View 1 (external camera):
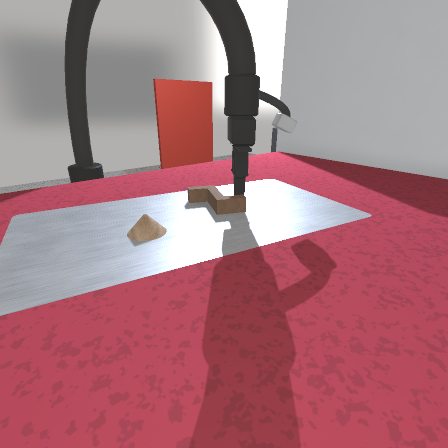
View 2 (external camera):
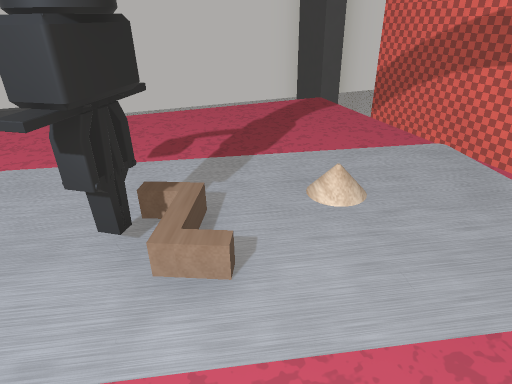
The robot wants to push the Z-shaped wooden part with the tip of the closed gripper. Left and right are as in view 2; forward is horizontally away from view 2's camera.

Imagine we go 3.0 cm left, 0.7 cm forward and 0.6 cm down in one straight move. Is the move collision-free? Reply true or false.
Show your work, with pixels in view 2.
Path of the gripper's tip: [115, 227] to [82, 230]
Height above the table: 1.4 cm to 0.8 cm
Nothing is in the way.
Answer: true
